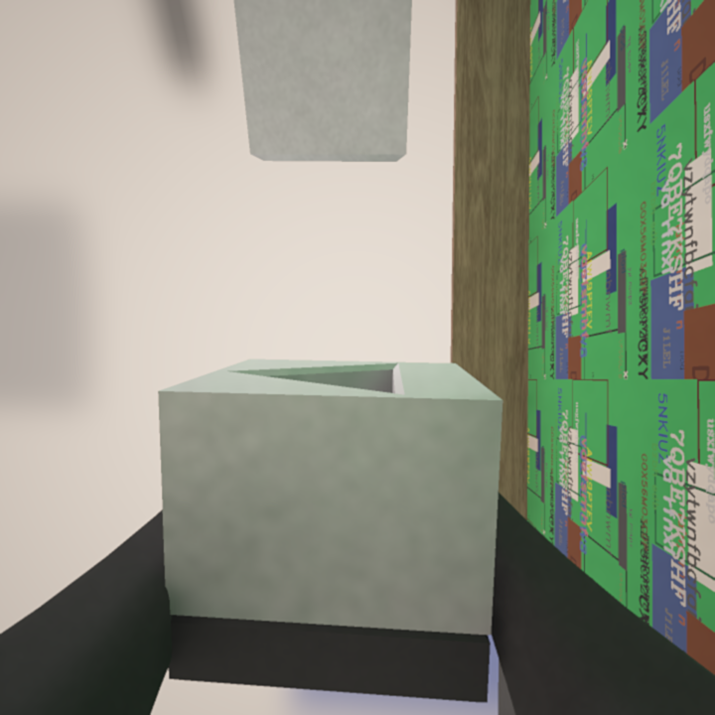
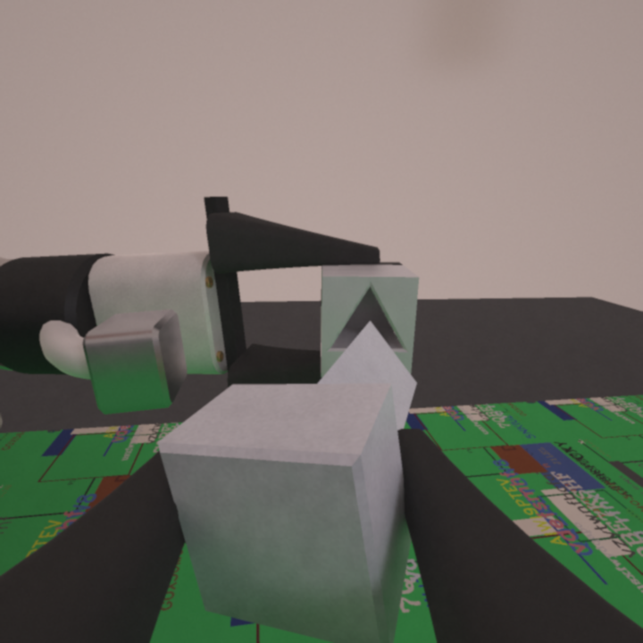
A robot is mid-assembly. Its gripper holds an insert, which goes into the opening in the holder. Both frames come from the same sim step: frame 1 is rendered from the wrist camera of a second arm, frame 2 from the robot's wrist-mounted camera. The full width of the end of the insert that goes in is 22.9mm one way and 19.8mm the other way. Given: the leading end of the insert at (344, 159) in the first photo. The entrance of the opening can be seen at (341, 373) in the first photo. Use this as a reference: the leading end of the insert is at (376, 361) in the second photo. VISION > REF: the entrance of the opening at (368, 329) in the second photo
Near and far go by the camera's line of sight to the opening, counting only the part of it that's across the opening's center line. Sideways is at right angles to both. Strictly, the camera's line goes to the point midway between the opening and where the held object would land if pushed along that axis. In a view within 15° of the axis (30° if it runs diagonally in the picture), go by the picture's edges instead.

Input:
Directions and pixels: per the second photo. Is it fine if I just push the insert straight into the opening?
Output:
No. Swing the insert's tail end 19° right and 8° to the far side, pivoting on its leading end. Turn it 10° clockwise, as seen from its tail end. Move the insert 1.3 mm right. Then slide it straight in.

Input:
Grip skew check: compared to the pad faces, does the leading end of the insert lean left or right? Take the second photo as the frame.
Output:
right

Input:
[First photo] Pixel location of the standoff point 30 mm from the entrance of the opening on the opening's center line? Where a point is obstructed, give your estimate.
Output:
(343, 171)

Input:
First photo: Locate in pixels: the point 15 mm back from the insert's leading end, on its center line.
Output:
(341, 31)

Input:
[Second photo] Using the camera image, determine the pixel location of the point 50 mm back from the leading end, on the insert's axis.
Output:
(320, 457)

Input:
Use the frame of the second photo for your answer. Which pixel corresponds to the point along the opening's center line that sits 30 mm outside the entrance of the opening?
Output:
(380, 359)

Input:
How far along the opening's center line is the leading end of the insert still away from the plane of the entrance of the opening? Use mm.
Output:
31.3 mm

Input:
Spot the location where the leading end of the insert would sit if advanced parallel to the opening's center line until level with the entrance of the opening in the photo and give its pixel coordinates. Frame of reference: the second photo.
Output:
(364, 329)

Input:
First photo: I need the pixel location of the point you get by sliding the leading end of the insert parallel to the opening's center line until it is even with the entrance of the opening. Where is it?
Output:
(342, 375)

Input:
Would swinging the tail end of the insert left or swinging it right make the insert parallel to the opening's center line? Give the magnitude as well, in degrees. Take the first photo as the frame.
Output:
right, 2°

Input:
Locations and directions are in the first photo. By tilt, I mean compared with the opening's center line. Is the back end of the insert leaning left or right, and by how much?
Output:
Left, 2°
